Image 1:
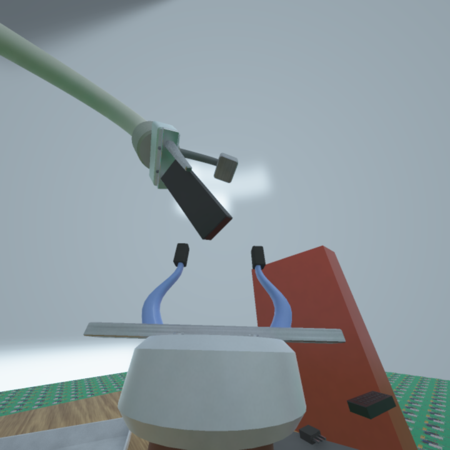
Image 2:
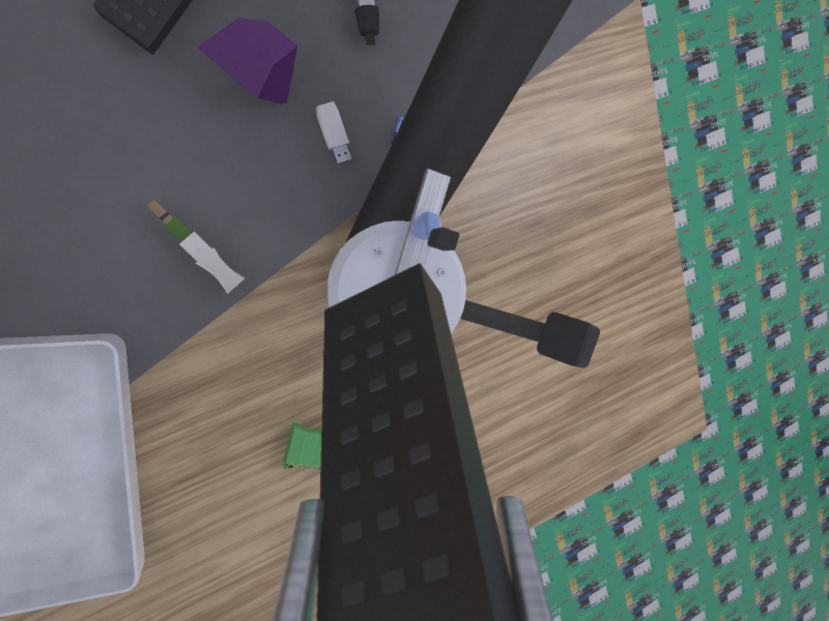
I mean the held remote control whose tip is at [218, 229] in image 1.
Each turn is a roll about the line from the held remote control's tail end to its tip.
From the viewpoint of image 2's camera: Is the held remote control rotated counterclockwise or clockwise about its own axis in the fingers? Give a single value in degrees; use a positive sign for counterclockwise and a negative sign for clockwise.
27.9

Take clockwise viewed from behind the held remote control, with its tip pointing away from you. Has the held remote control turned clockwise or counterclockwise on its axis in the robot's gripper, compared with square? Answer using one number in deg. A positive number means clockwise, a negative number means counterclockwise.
-27.9

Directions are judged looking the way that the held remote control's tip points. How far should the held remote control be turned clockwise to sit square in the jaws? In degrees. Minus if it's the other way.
27.9

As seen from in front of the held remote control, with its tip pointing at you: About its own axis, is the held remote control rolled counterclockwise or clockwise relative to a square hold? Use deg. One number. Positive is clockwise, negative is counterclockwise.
27.9
